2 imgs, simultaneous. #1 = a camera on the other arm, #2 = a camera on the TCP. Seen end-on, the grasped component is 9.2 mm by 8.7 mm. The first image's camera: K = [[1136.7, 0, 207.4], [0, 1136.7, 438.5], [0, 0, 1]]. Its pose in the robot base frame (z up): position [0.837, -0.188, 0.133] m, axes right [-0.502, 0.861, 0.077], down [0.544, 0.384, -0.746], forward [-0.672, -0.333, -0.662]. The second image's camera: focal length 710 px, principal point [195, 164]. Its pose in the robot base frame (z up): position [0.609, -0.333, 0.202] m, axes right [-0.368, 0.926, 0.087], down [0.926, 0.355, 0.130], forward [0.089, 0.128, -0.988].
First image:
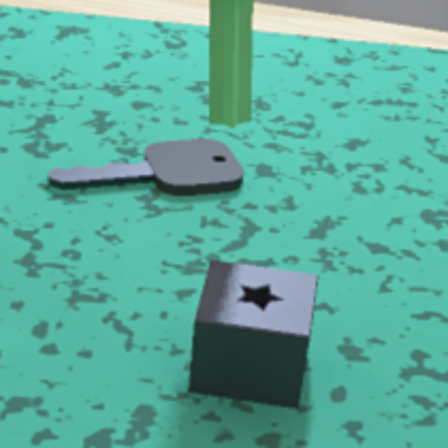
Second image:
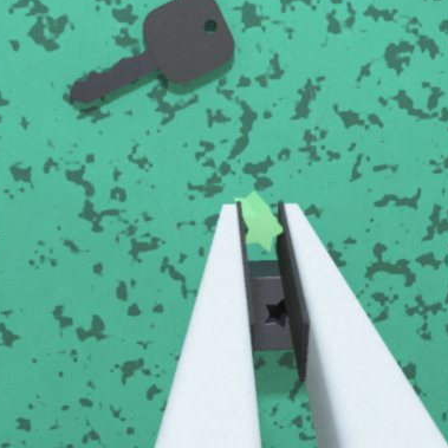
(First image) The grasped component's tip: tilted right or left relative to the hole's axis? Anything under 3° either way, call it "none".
Right
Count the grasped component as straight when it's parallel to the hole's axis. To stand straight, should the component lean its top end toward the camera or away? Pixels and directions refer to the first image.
toward
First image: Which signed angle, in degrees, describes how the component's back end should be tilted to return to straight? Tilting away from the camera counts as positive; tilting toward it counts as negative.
-5°
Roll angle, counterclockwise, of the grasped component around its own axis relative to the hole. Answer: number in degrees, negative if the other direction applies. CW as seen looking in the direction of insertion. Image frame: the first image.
0
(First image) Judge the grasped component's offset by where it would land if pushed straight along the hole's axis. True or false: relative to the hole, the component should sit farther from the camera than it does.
False
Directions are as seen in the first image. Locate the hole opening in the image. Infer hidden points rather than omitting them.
[258, 296]
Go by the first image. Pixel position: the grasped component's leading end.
[229, 120]
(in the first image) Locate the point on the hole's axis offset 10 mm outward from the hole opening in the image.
[263, 254]
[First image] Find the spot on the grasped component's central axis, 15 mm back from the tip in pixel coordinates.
[229, 51]
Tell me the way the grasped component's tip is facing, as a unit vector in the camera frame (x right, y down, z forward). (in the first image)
[0.00, 0.81, 0.59]
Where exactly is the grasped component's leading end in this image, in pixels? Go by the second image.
[248, 208]
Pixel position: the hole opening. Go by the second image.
[279, 314]
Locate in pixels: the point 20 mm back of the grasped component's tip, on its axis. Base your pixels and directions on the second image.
[254, 217]
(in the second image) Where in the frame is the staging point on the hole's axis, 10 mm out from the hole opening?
[286, 326]
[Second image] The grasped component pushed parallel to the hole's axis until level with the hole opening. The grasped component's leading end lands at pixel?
[237, 195]
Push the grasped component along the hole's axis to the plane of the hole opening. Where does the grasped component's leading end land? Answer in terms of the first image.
[221, 200]
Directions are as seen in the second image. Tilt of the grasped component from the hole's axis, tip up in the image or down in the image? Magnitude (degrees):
5° down
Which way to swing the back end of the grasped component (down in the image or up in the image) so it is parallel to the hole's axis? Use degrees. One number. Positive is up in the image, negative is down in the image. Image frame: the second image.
-5
